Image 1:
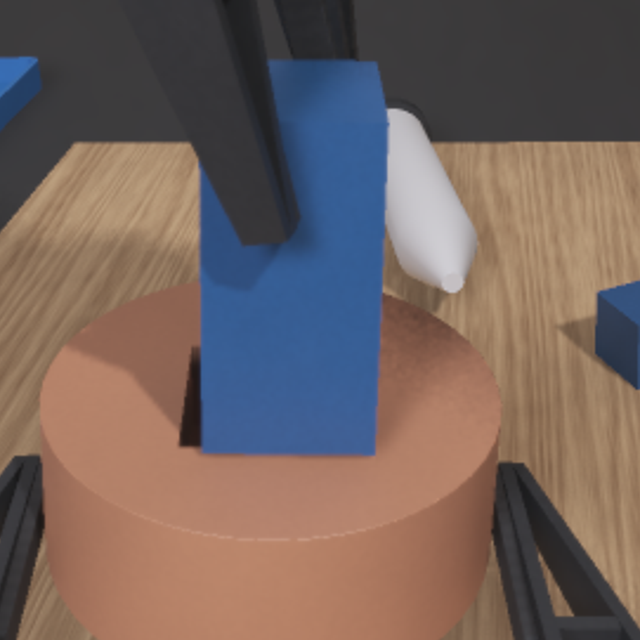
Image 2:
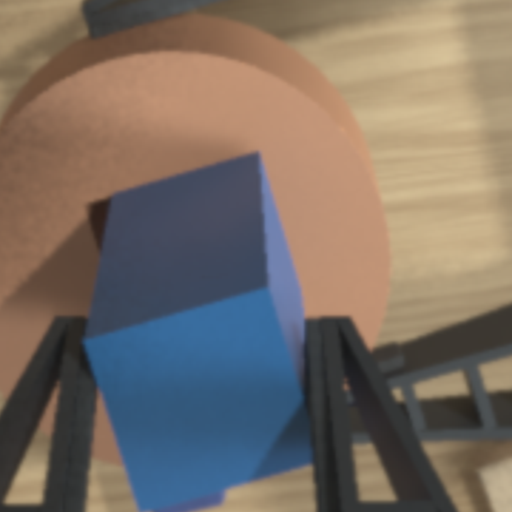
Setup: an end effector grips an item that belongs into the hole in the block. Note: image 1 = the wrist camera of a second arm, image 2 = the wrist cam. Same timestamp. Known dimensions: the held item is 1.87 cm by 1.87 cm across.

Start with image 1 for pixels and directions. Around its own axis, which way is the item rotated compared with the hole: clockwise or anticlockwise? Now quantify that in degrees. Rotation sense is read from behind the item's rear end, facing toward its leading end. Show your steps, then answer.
Across its leading end, its midline runs from (207,402) to (369,404)
Matched to the hole, that would run from (207,402) to (369,404)
So it's rolled about 0°
=> 0°
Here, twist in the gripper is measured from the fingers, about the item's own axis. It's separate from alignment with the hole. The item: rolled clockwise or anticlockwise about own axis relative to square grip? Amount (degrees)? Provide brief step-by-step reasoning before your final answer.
Across its leading end, its midline runs from (207,402) to (369,404)
Square in the fingers, that would run from (212,388) to (367,418)
So it's rolled about 17° anticlockwise
=> anticlockwise, 17°
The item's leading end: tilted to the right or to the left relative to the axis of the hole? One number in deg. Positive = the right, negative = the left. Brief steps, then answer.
Leading end at (288,403)
30 mm back along its center line: (292,164)
If it were straight, that would be at (294,163)
The difference has a component of 2.2 px to the left
At about 9.27 px/mm, that's 2.2 / 9.27 = 0.2 mm
Its rear end leans asin(0.2 / 30) = 0° that way
=> 0
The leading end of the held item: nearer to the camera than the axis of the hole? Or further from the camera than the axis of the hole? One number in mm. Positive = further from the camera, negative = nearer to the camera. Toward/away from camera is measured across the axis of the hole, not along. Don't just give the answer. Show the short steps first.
Image 1: leading end at (288,403), hole at (273,394)
Image 2: leading end at (207,241), hole at (188,258)
Let g be the gap along the axis, d the offset away from image 1's camera, and s the offset to the right in image 1
s ≈ 1.8 mm
In image 1 it looks -0.9 mm out along the axis: 0.83 g + 0.55 d = -0.9
In image 2 it looks 2.2 mm across the axis (right is positive): -0.93 d - 0.36 s = 2.2
Solving: g = 0.9 mm, d = -3.1 mm
=> -3.1
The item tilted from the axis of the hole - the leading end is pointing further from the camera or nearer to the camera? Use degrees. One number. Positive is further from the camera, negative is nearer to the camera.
1
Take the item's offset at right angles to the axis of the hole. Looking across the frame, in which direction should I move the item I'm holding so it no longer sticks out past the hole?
To the left.
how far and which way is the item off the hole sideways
1.8 mm right
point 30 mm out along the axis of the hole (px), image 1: (278,159)
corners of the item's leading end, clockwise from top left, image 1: (212,357), (365,359), (375,455), (201,453)
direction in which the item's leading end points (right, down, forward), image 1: [-0.02, 0.95, 0.31]
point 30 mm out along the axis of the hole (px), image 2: (178,376)
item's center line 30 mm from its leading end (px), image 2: (204,358)
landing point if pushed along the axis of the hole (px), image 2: (207,239)
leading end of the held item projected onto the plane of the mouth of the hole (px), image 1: (288,409)
